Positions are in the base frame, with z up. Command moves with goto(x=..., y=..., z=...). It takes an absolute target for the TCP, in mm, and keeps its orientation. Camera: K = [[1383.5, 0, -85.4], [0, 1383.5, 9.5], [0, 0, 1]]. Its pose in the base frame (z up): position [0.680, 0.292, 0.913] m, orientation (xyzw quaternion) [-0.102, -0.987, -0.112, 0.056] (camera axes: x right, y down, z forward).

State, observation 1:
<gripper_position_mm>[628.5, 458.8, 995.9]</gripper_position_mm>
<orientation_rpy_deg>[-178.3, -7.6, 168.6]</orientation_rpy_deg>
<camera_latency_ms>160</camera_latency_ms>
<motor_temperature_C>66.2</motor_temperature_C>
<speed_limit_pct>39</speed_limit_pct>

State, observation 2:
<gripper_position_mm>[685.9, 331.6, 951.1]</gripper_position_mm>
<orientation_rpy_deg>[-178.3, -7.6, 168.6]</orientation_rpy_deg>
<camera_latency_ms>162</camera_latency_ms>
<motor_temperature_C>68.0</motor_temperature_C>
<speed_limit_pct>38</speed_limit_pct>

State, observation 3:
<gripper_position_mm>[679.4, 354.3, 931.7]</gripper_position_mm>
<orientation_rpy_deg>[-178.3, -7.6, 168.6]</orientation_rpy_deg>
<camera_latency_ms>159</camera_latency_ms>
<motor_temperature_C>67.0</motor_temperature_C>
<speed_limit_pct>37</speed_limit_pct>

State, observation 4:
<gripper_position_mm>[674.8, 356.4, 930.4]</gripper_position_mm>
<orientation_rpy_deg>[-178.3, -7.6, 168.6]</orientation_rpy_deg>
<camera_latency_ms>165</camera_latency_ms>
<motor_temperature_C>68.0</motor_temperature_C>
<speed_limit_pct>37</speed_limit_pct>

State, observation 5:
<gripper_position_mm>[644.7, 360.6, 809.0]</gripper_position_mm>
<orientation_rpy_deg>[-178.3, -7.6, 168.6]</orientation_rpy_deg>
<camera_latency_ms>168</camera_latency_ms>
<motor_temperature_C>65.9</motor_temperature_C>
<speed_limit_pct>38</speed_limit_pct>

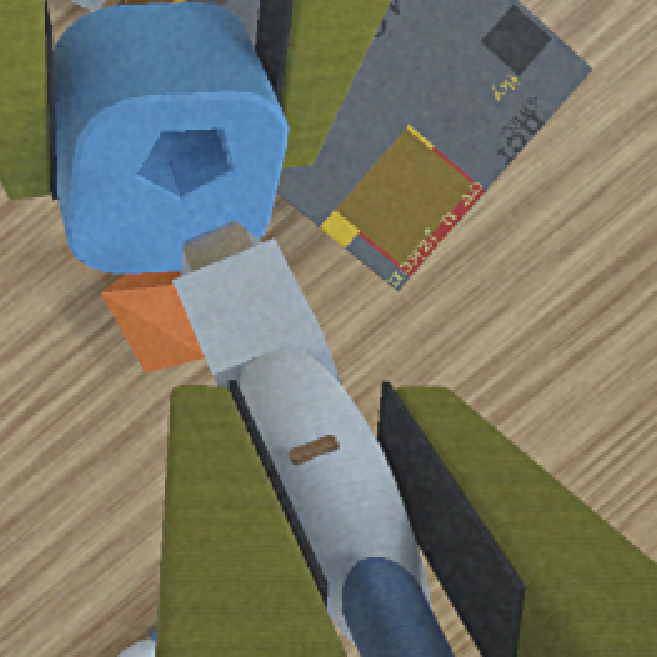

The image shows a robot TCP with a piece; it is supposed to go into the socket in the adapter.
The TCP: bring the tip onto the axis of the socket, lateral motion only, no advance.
goto(x=644.7, y=360.6, z=809.0)
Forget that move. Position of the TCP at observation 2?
[685.9, 331.6, 951.1]
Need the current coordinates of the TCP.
[644.7, 360.6, 809.0]
